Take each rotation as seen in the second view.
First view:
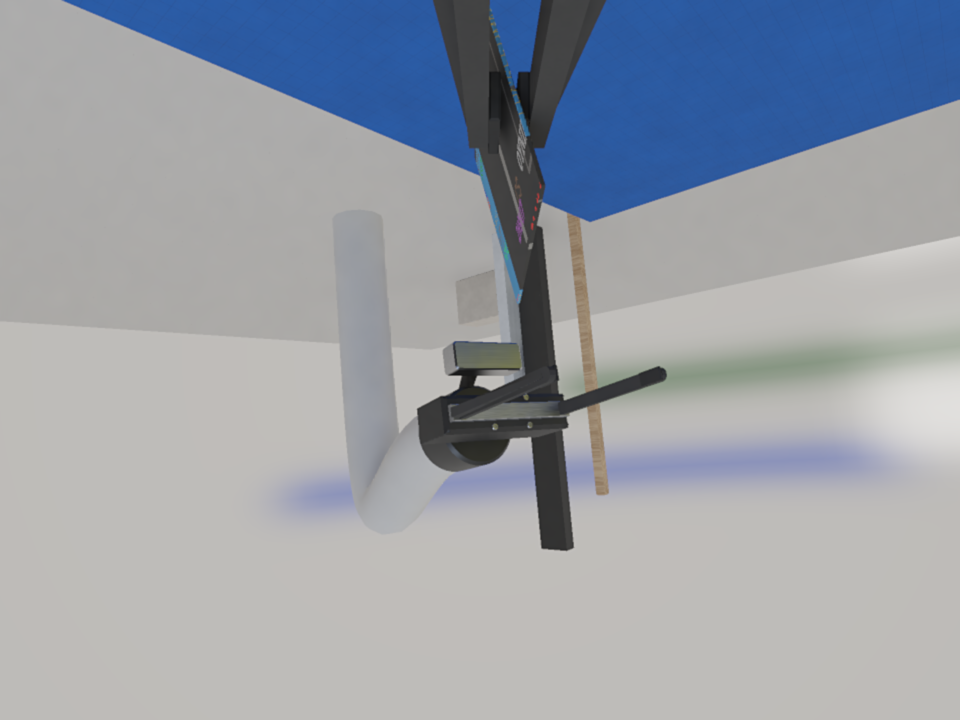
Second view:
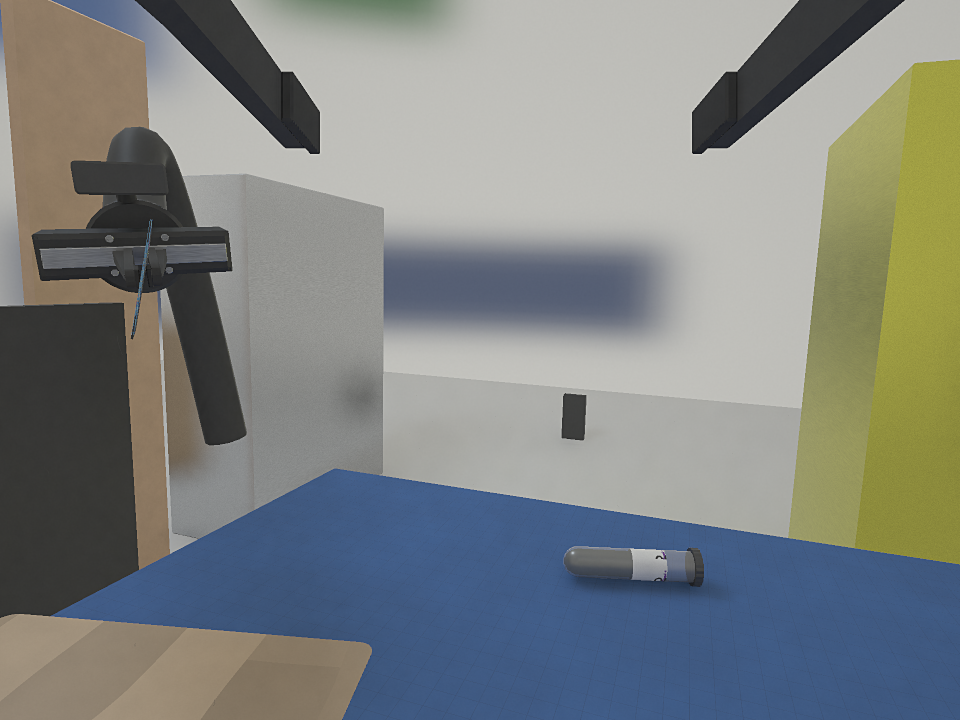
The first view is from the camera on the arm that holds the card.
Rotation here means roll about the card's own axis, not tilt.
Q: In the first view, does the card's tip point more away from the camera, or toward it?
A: Away

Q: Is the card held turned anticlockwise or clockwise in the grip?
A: Clockwise

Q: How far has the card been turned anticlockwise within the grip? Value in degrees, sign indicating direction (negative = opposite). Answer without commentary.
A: -15.3
